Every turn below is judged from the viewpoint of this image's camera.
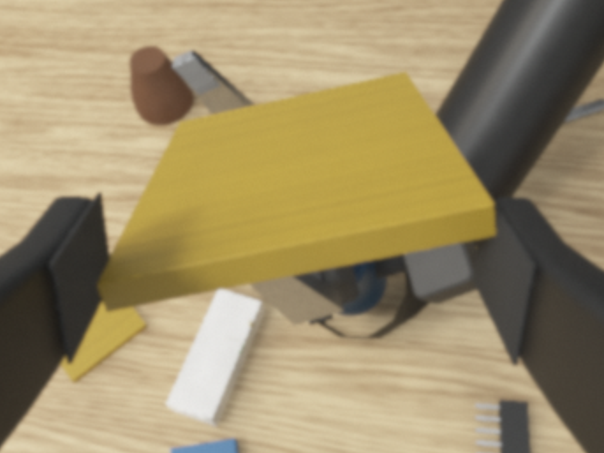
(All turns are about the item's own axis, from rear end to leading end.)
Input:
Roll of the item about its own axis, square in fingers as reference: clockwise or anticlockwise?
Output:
Anticlockwise
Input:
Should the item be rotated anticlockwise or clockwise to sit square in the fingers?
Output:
Clockwise
